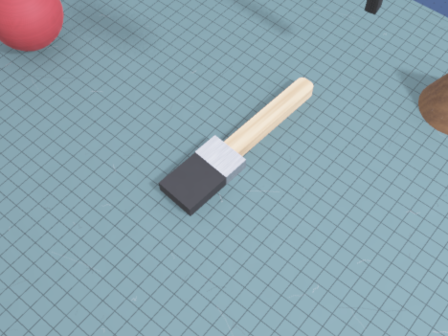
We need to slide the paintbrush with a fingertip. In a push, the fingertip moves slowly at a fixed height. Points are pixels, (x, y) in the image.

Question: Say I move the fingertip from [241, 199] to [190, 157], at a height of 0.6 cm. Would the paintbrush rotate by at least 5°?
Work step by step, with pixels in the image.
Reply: In the image, it goes mostly left.
The center of mass is at [233, 148].
The push's line passes below the center of mass.
Pushing left, below the center of mass, turns it clockwise.
Answer: Yes.
